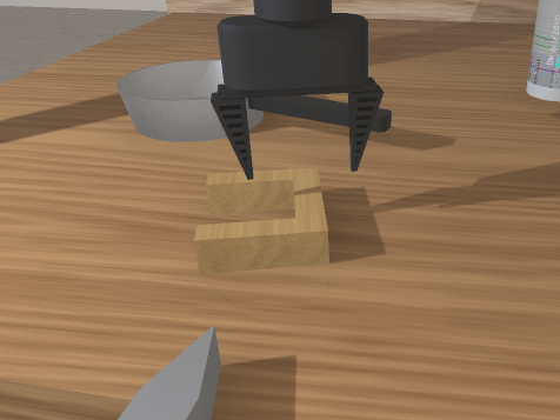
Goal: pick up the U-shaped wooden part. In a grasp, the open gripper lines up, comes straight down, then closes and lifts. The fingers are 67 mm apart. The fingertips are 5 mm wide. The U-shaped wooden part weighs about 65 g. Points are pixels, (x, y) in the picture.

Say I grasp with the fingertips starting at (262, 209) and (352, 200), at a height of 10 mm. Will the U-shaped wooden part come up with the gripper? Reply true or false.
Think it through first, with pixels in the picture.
Way in: clear.
The fingers overlap it by 15 mm from their tips.
Width at the pads: 19 mm
Once gripped, the pads press on it head-on.
Weight: about 65 g
Center of mass: (276, 214), 28 mm horizontally from the middle of where it's gripped
The pads can hold that.
Answer: true
